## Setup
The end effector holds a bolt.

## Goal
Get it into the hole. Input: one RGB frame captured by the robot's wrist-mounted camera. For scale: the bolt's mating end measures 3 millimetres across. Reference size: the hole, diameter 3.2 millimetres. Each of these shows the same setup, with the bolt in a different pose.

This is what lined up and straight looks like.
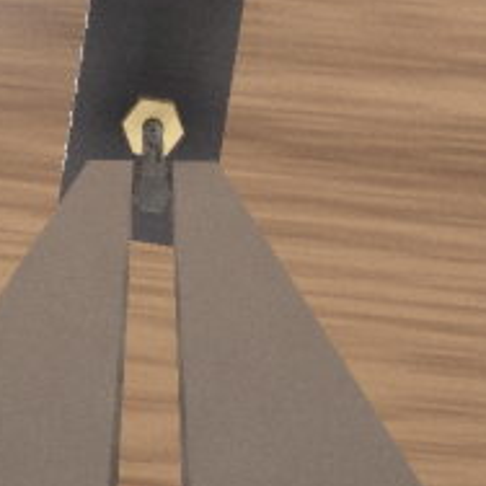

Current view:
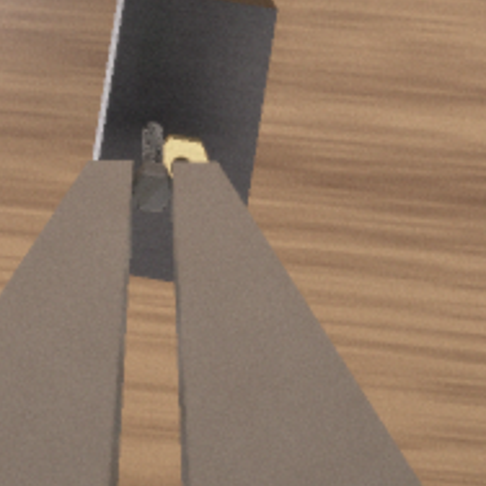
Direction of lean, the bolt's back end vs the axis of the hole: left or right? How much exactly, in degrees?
0 degrees
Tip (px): (152, 132)
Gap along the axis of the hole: 0.2 mm

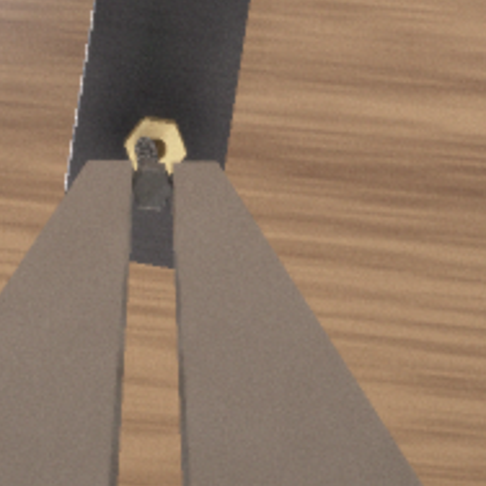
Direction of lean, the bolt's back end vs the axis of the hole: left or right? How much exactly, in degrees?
4 degrees right
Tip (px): (144, 146)
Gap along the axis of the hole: 0.7 mm

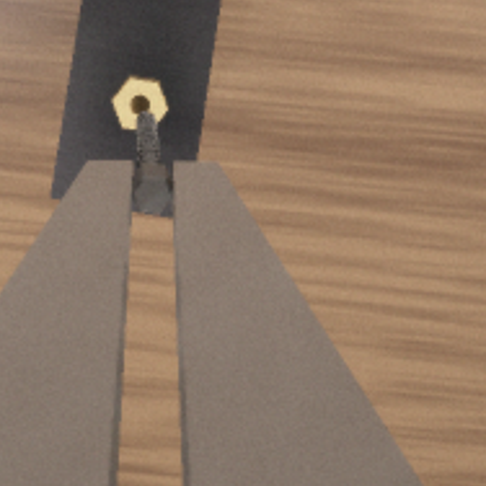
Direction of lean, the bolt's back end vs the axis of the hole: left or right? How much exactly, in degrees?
4 degrees right
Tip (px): (145, 120)
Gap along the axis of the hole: 12.5 mm

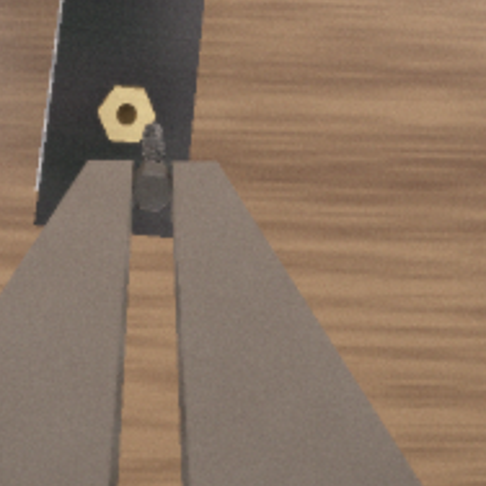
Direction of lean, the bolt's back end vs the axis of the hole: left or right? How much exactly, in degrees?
5 degrees left
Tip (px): (152, 132)
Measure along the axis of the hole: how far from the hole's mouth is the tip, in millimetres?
Hard to tell from nearly end-on: roughly 0 to 12 mm. A side view would settle it.

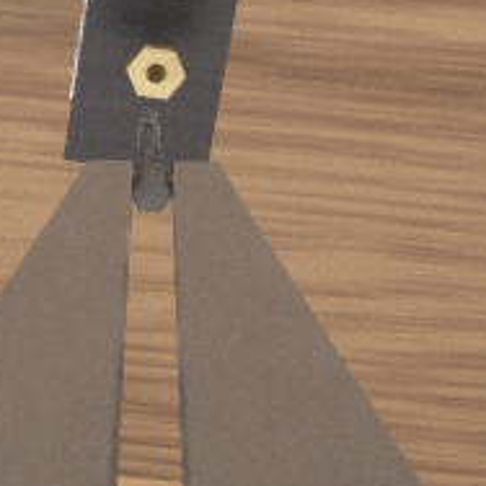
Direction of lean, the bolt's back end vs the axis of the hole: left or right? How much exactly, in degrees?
2 degrees right
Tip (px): (148, 117)
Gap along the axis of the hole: 6.4 mm

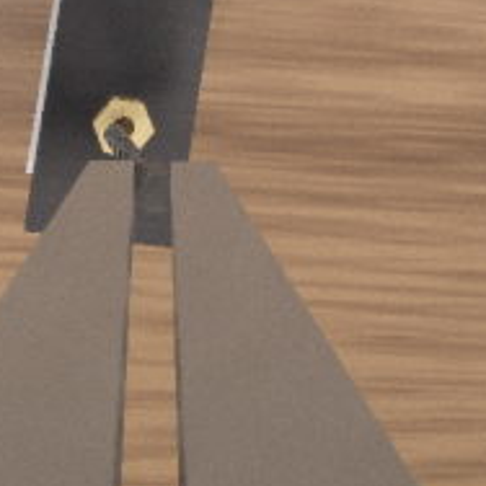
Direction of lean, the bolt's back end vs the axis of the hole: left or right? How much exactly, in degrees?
16 degrees right
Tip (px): (113, 133)
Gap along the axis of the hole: 2.1 mm
